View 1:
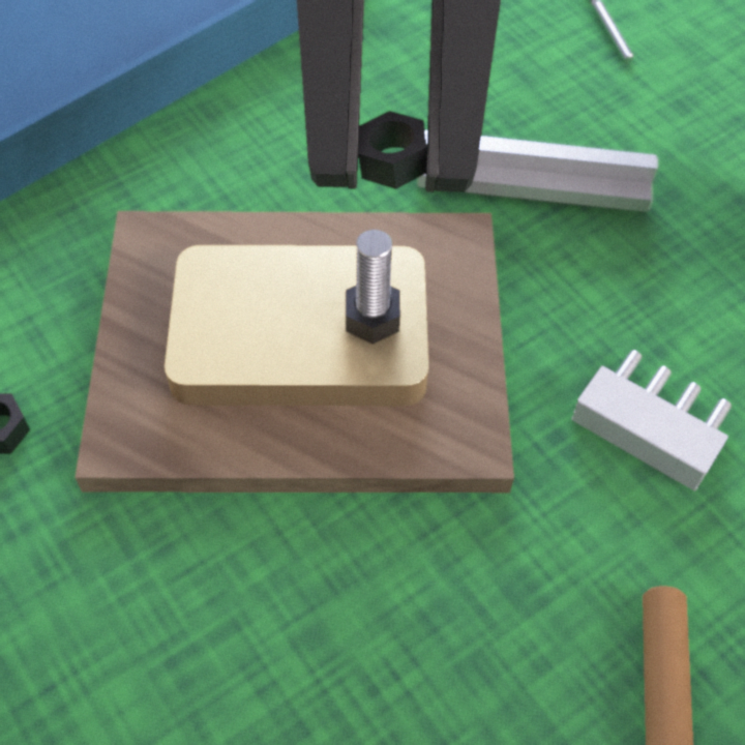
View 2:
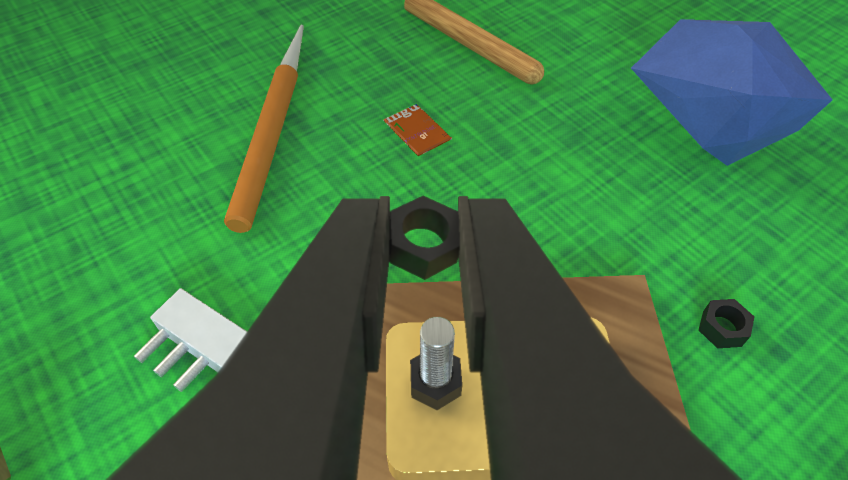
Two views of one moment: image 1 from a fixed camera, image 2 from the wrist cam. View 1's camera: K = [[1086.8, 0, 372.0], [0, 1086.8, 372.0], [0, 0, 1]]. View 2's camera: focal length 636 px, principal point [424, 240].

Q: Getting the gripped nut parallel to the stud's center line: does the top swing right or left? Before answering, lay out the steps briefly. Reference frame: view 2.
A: Leading end at [422, 247]
10 mm back along its center line: [427, 217]
If it were straight, that would be at [421, 214]
The difference has a component of 6.2 px right
At about 5.56 px/mm, that's 6.2 / 5.56 = 1.1 mm
Its top leans asin(1.1 / 10) = 6° that way, so its leading end points left
So: Left
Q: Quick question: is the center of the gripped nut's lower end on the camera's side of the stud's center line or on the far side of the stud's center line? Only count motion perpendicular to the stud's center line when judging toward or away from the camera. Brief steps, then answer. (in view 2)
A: View 2: leading end at [422, 247], stud at [437, 331]
View 1: leading end at [394, 163], stud at [374, 242]
Let g be the gap along the axis, d the offset away from view 2's camera, and s the offset to the right in view 2
s ≈ -3.5 mm
In view 2 it looks 15.9 mm out along the axis: 0.48 g + 0.88 d + 0.02 s = 15.9
In view 1 it looks 15.2 mm out along the axis: 0.64 g - 0.77 d + 0.02 s = 15.2
Solving: g = 27.6 mm, d = 3.1 mm
So: Far side
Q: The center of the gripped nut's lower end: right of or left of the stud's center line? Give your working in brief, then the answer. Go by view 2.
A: Leading end at [422, 247], stud at [437, 331]
Gap along the axis ≈ 27.7 mm
Pushed straight on, it lands at [422, 319]
Its miss has a component of 15.3 px left
Scale that way ≈ 4.43 px/mm
Offset = 15.3 / 4.43 = 3.5 mm
So: Left
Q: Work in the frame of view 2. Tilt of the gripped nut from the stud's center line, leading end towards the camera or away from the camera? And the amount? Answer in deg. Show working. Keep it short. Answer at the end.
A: Leading end at [422, 247]
10 mm back along its center line: [427, 217]
If it were straight, that would be at [421, 214]
The difference has a component of 2.2 px towards the camera
At about 4.34 px/mm, that's 2.2 / 4.34 = 0.5 mm
Its top leans asin(0.5 / 10) = 3° that way, so its leading end points away from the camera
So: Away, 3°
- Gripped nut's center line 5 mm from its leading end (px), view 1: [392, 143]
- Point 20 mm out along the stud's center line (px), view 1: [376, 178]
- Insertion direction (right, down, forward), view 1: [-0.02, 0.54, 0.84]
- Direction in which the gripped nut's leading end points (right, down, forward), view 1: [0.09, 0.59, 0.80]
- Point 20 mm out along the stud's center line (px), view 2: [439, 282]
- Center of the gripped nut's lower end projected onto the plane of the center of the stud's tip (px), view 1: [389, 254]
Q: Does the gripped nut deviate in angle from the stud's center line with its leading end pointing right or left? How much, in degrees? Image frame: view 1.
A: Right, 6°
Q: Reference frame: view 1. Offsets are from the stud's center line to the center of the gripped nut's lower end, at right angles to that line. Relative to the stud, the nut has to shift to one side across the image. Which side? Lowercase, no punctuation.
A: left
